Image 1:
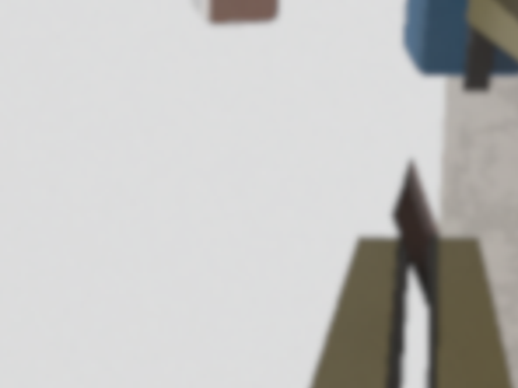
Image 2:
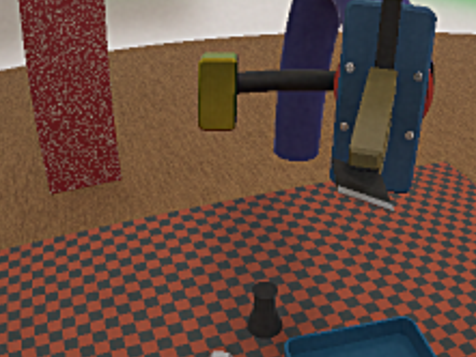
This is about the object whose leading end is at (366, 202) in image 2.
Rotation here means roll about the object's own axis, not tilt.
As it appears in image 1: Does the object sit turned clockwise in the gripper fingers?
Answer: no
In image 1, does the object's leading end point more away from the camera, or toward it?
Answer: away
